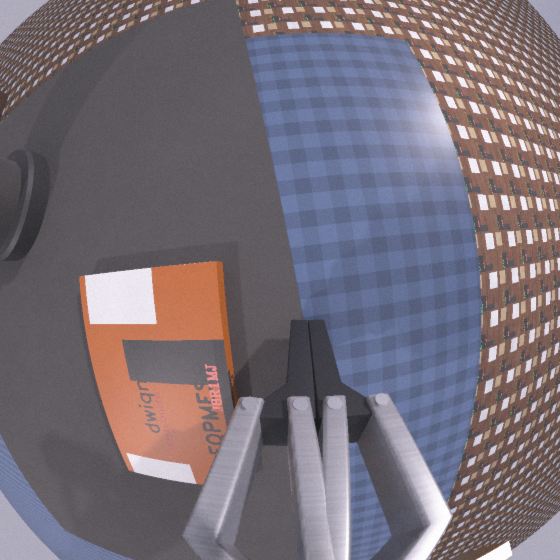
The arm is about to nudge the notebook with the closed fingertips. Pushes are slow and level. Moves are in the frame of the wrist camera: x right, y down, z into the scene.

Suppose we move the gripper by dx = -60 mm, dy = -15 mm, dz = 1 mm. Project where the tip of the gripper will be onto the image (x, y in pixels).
[180, 304]

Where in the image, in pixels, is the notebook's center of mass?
[159, 390]

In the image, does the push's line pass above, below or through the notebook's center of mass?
Above it

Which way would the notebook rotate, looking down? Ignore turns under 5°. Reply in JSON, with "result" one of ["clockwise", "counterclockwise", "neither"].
{"result": "counterclockwise"}

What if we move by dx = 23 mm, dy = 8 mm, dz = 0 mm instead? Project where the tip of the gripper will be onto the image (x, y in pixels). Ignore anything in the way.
[352, 352]
